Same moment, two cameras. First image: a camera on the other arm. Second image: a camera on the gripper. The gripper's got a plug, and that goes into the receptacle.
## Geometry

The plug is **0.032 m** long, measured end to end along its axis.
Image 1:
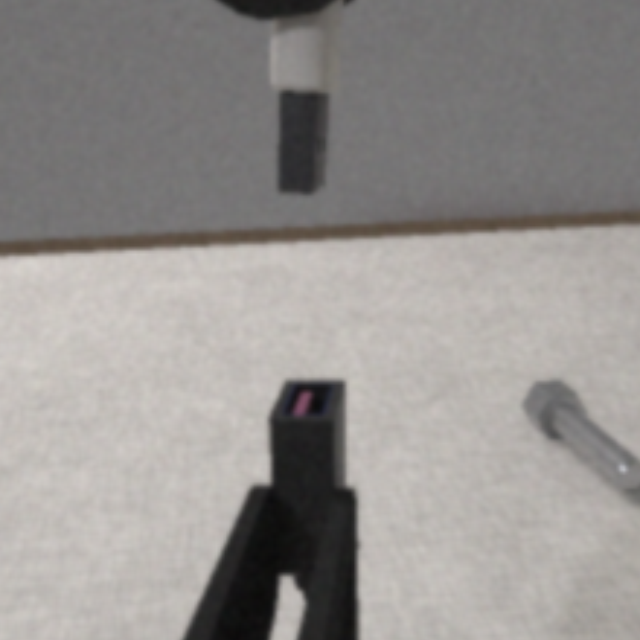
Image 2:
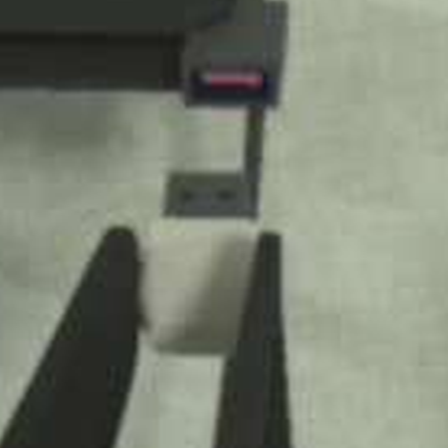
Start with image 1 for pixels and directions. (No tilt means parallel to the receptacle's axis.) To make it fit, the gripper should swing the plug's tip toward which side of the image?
Right
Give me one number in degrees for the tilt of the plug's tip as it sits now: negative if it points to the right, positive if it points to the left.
+4°
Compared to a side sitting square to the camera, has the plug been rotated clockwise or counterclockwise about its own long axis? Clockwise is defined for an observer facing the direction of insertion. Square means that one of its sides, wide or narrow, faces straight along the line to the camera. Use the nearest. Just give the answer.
clockwise
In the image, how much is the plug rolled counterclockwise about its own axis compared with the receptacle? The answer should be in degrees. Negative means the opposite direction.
-1
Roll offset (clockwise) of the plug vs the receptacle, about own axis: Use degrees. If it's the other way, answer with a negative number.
+1
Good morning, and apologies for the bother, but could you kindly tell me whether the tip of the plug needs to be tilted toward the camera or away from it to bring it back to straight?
Away
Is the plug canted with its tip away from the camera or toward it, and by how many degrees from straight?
Tip toward the camera, 3°
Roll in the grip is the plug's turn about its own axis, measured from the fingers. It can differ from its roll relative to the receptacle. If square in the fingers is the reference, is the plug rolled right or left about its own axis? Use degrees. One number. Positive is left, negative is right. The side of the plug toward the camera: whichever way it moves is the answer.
+1
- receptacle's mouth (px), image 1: [308, 398]
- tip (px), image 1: [302, 189]
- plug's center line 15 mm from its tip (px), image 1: [306, 65]
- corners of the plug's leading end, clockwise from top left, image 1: [276, 192], [292, 184], [325, 186], [312, 195]
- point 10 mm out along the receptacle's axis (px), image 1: [306, 329]
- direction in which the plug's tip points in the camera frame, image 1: [-0.06, 0.94, 0.34]
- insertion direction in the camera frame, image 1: [0.01, 0.92, 0.40]
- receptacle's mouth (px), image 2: [230, 85]
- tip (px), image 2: [209, 183]
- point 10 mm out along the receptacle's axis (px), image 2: [223, 117]
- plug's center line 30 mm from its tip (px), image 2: [197, 329]
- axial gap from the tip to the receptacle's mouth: 28.8 mm
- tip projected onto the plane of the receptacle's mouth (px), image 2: [229, 85]
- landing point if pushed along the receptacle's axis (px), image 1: [308, 399]
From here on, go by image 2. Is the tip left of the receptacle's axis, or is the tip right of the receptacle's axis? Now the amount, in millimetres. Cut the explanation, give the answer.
left, 0.2 mm
